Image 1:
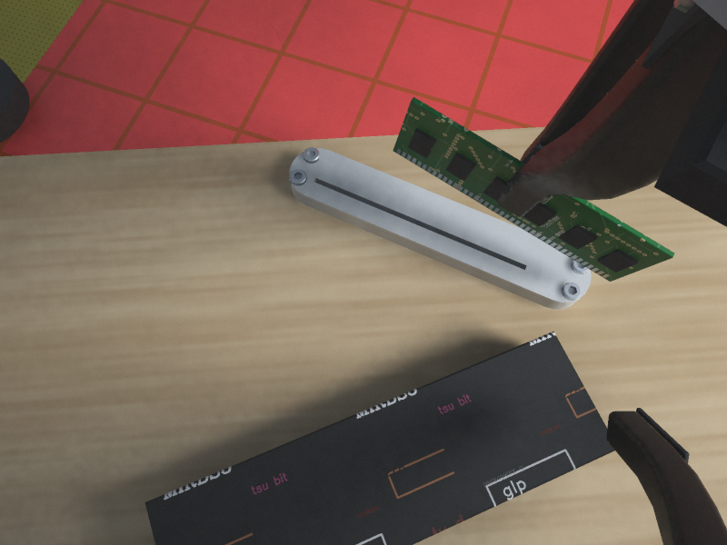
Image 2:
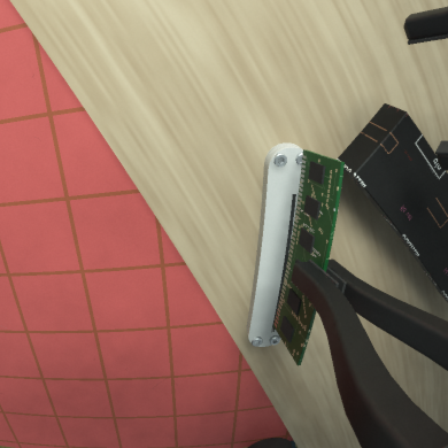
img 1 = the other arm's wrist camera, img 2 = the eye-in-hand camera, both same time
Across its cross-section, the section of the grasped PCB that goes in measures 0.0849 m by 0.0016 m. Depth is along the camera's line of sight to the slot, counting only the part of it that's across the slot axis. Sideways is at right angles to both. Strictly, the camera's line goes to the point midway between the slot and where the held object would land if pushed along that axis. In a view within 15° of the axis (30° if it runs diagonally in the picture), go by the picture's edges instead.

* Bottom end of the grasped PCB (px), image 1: (501, 214)
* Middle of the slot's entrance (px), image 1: (417, 222)
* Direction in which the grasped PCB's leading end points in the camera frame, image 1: [-0.10, 0.22, 0.97]
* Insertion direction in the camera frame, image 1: [-0.01, 0.37, 0.93]
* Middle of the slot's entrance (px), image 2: (284, 270)
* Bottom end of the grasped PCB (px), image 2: (291, 244)
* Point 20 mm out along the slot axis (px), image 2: (294, 292)
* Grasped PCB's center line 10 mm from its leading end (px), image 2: (300, 252)
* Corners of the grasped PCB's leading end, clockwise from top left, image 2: (302, 154), (305, 154), (277, 322), (274, 322)
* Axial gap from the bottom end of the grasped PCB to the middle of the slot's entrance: 19.2 mm
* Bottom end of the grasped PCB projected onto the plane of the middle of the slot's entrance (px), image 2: (281, 225)
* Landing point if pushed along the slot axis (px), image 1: (488, 238)
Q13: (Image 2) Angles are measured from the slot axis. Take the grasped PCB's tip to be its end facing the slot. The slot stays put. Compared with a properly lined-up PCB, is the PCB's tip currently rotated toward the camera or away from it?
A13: The tip is rotated 4.3° away from the camera.
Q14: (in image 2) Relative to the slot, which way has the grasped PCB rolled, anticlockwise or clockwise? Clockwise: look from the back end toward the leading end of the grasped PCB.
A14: Clockwise
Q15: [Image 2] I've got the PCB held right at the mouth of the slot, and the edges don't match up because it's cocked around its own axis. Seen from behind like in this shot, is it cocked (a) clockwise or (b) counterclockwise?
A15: a
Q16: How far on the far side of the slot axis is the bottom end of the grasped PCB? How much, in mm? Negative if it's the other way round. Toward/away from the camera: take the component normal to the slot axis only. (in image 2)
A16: -25.5
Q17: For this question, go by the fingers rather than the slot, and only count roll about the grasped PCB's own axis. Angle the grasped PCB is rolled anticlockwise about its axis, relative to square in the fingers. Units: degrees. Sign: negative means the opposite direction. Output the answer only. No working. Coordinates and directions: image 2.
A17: -1.3
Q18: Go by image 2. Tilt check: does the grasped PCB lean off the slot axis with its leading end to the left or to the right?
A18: Left
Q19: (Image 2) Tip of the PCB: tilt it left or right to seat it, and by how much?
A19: Right by 9.2°
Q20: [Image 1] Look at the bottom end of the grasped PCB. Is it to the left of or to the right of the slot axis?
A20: Right
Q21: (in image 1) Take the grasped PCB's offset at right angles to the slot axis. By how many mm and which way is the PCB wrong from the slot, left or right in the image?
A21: 26.7 mm right
